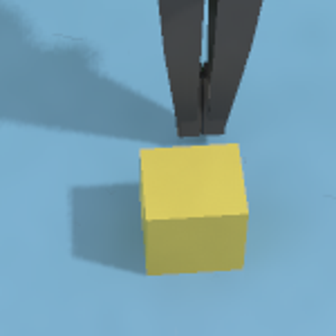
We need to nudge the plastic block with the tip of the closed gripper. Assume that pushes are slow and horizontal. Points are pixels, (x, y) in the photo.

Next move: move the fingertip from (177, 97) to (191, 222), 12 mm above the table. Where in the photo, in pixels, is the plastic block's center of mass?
(192, 210)

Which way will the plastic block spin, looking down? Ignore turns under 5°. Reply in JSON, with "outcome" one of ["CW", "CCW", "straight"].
{"outcome": "straight"}
